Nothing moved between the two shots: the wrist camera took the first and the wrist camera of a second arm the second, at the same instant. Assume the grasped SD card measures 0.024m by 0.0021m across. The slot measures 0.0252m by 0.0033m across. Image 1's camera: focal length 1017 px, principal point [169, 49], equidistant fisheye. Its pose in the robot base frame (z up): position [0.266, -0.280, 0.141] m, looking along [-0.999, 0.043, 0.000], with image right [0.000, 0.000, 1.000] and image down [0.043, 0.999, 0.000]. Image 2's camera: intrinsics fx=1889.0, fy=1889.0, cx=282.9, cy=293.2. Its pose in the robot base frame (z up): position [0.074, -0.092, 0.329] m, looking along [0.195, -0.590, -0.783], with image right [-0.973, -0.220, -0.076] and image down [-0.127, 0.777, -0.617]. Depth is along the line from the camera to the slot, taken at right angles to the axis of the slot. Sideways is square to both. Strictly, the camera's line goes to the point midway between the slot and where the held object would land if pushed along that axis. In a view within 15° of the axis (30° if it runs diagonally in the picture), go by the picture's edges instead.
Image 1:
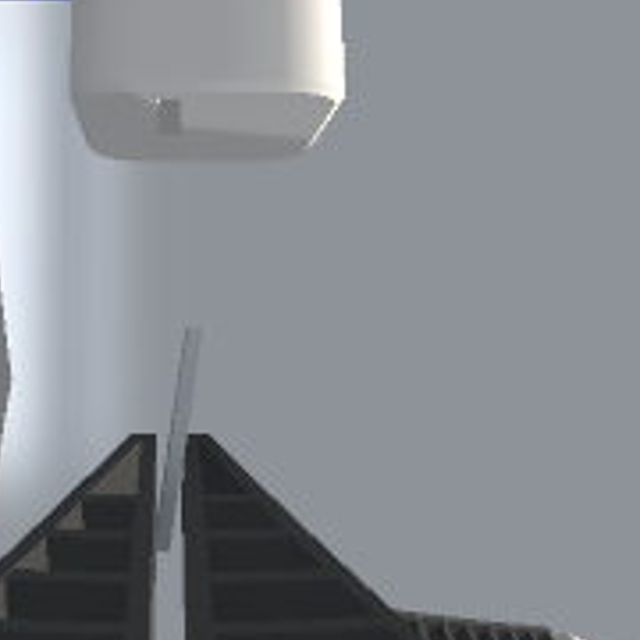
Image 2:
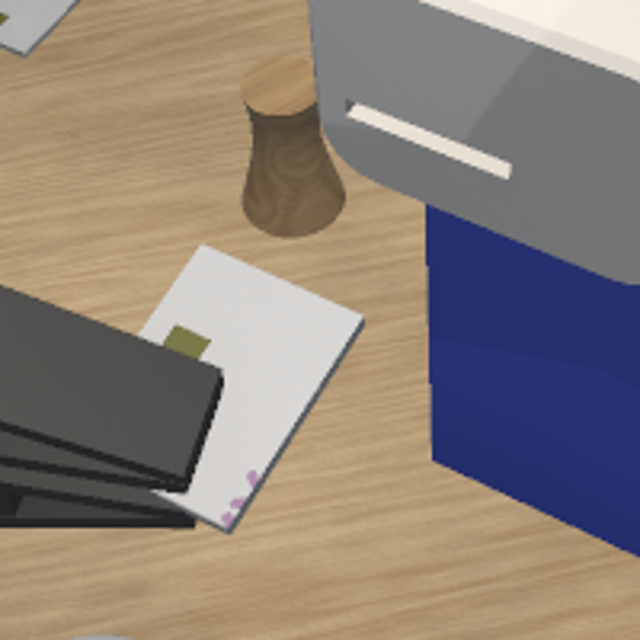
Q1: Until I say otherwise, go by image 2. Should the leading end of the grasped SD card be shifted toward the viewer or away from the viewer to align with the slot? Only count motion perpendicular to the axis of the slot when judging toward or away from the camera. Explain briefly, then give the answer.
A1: Image 2: leading end at [282, 282], slot at [426, 138]
Image 1: leading end at [193, 328], slot at [168, 118]
Let g be the gap along the axis, d the offset away from image 2's camera, and s the offset to the right in image 2
s ≈ -3.5 mm
In image 2 it looks 25.0 mm out along the axis: 0.81 g + 0.59 d = 25.0
In image 1 it looks 3.7 mm across the axis (right is positive): -0.9 d - 0.43 s = 3.7
Solving: g = 32.6 mm, d = -2.4 mm
Answer: Away
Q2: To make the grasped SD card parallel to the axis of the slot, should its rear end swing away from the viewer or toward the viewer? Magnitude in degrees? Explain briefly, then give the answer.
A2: Leading end at [282, 282]
30 mm back along its center line: [153, 476]
If it were straight, that would be at [147, 458]
The difference has a component of 13.2 px away from the viewer
At about 3.32 px/mm, that's 13.2 / 3.32 = 4.0 mm
Its rear end leans asin(4.0 / 30) = 8° that way, so its leading end points toward the viewer
Answer: 8° toward
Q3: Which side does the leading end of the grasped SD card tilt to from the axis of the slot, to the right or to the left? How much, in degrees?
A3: 3° left
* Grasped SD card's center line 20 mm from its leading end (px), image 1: [174, 459]
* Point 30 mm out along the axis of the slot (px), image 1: [168, 311]
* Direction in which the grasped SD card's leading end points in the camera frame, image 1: [0.15, -0.95, 0.29]
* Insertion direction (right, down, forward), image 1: [0.00, -0.96, 0.29]
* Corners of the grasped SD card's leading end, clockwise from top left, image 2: [201, 242], [364, 314], [366, 323], [205, 251]
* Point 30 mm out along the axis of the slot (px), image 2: [310, 292]
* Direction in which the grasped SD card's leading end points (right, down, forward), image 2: [0.51, -0.77, 0.37]
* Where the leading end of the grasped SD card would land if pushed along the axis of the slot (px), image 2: [412, 114]
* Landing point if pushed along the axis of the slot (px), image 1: [192, 115]
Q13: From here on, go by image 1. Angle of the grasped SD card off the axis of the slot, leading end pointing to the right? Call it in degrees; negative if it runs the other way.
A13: +8
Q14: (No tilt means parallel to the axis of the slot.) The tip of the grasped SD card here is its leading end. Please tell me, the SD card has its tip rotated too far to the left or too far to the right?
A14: Too far to the right.
